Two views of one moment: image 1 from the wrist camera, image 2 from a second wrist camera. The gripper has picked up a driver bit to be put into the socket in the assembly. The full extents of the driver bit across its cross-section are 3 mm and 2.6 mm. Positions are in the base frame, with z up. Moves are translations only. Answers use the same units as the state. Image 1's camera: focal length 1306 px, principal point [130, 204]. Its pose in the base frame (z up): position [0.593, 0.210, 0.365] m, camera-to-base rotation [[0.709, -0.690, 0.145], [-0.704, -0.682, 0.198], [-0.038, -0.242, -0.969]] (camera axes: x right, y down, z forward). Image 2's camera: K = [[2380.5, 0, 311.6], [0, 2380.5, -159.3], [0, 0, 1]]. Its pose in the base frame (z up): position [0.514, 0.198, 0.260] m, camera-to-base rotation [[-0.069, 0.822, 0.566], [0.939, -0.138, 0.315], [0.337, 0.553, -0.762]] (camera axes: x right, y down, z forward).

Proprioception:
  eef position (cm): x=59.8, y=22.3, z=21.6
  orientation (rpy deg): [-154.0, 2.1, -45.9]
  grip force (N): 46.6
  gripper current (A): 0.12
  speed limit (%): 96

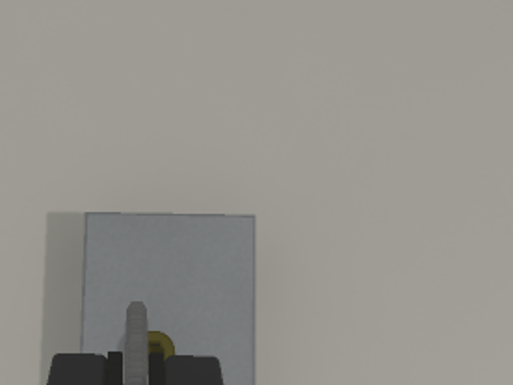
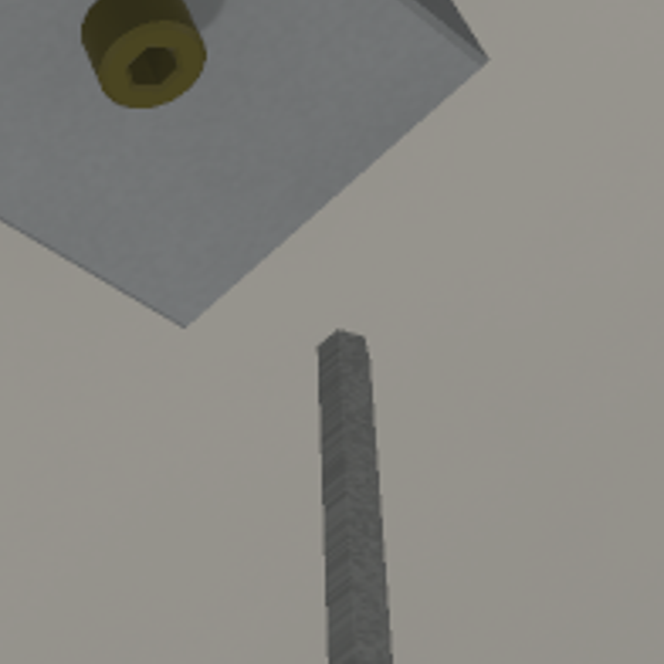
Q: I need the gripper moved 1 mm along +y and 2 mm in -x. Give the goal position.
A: x=59.6, y=22.4, z=21.6
